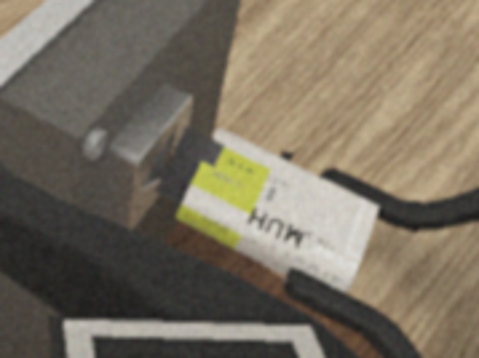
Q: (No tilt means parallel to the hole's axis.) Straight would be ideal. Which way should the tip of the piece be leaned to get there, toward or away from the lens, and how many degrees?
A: Away from the lens, 12.3°
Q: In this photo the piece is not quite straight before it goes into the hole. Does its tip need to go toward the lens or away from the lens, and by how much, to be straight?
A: Away from the lens, 12.3°
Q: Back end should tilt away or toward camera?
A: toward
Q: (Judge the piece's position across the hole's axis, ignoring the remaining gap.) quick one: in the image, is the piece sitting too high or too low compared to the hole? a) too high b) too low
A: a
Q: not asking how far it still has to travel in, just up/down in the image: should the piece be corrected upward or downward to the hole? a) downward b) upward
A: a
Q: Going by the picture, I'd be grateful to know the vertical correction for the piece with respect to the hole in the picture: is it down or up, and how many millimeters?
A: Down, 2.3 mm
